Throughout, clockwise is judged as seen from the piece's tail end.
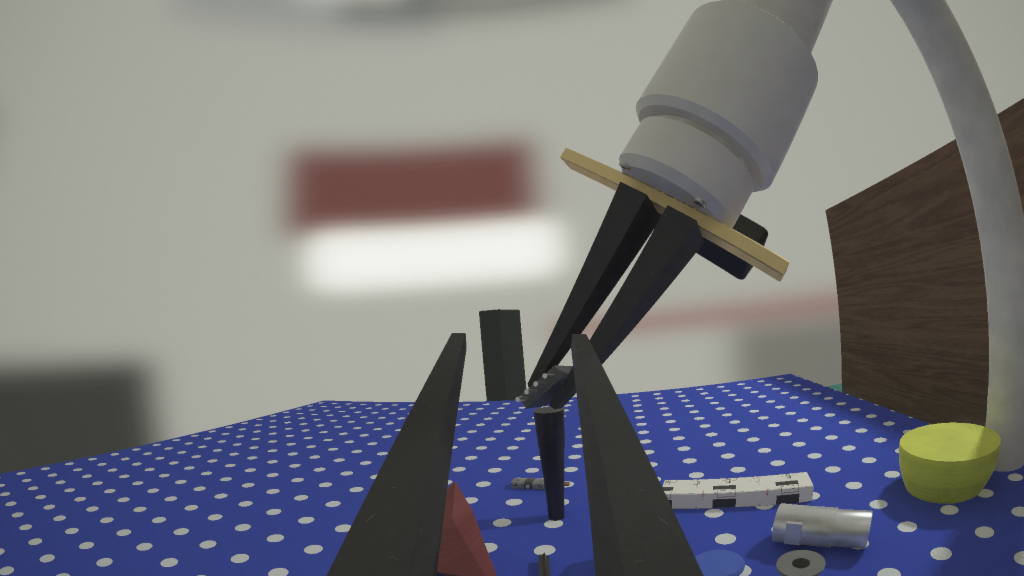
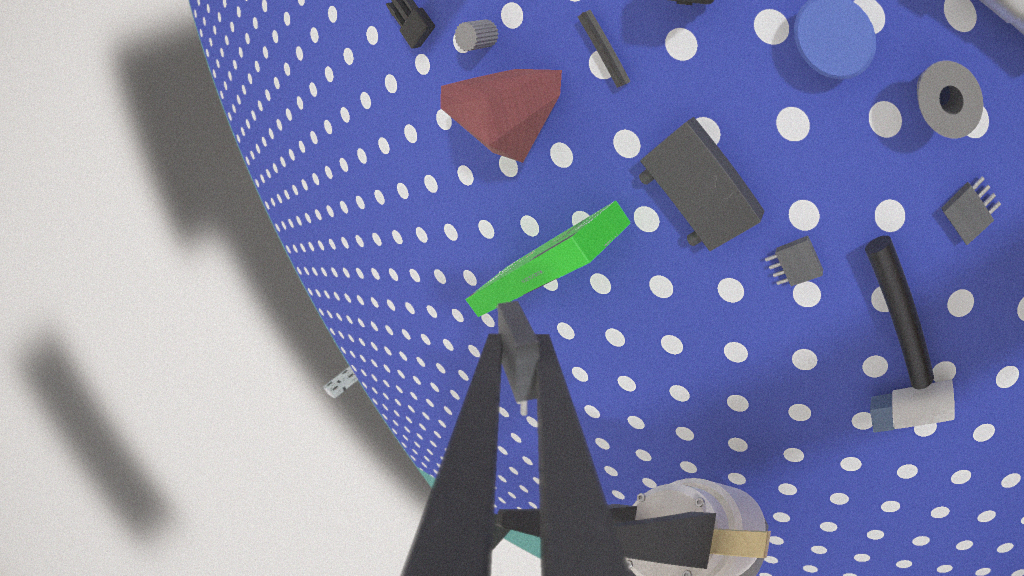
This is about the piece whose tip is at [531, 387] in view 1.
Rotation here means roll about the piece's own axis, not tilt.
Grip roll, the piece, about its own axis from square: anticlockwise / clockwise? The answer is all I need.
anticlockwise
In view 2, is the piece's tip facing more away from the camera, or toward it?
away
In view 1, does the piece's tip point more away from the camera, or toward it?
toward
